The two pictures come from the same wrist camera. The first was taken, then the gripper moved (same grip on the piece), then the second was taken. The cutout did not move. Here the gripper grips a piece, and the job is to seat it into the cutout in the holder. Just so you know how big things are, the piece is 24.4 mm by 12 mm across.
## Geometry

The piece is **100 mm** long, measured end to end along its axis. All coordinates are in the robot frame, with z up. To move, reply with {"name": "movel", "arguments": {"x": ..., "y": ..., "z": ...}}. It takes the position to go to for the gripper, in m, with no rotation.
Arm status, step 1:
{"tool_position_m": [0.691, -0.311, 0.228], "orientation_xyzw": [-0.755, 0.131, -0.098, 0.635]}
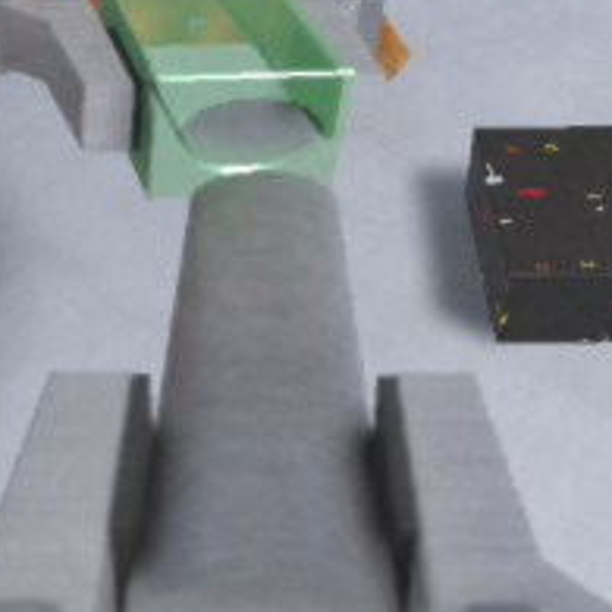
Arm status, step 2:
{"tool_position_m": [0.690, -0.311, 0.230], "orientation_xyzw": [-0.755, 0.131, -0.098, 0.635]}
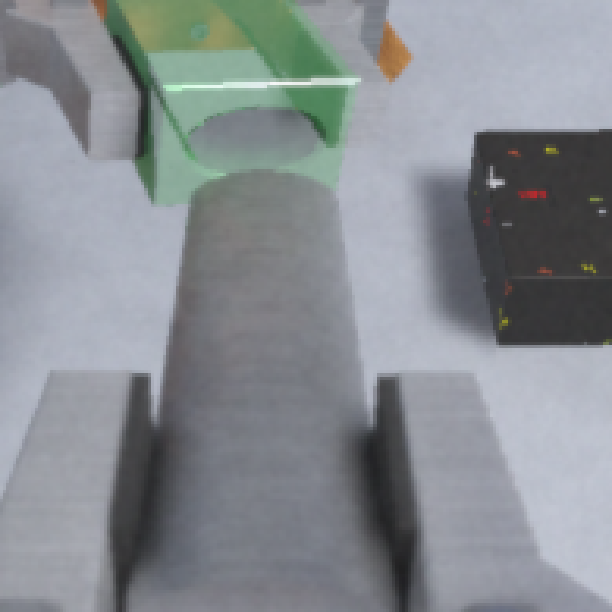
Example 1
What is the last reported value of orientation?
[-0.755, 0.131, -0.098, 0.635]
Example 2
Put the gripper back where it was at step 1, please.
{"name": "movel", "arguments": {"x": 0.691, "y": -0.311, "z": 0.228}}
